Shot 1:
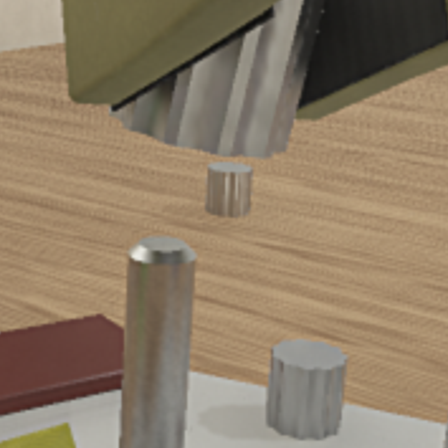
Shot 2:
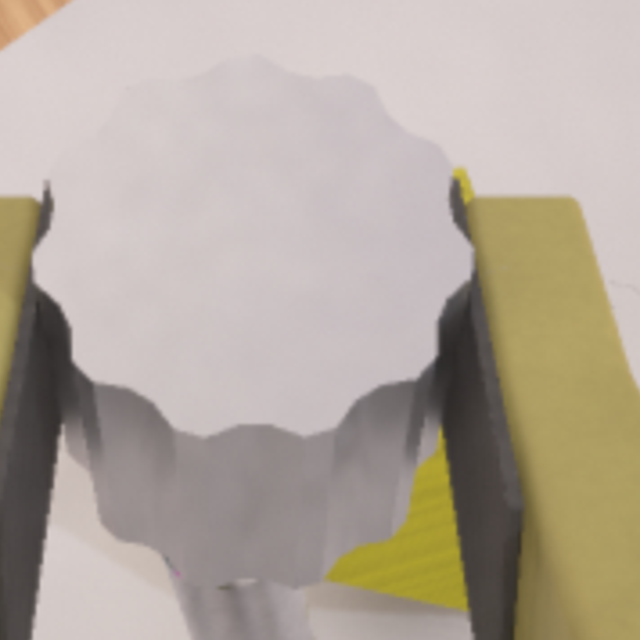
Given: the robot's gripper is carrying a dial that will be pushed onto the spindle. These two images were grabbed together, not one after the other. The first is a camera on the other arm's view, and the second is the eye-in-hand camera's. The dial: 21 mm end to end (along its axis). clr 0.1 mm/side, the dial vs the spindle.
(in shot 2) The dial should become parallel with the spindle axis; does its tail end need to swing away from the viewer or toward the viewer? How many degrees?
away, 8°
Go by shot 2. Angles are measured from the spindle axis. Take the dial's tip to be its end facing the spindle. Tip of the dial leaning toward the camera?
No
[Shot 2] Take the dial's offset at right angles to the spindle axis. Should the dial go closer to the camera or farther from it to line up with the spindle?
Farther
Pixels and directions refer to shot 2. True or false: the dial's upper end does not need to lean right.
true
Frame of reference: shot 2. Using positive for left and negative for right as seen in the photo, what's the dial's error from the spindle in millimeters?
-3.2 mm
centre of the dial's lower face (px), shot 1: [197, 129]
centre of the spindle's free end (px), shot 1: [162, 243]
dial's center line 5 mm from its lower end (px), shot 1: [207, 86]
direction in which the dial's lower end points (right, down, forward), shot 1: [-0.19, 0.92, 0.34]
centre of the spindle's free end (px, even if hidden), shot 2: [219, 521]
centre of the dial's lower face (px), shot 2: [249, 415]
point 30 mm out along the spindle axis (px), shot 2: [140, 243]
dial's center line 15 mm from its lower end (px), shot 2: [250, 292]
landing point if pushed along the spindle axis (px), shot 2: [275, 526]
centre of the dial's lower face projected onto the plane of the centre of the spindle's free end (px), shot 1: [190, 241]
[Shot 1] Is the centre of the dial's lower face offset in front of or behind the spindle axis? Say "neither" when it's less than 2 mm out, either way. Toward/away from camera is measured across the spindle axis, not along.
neither
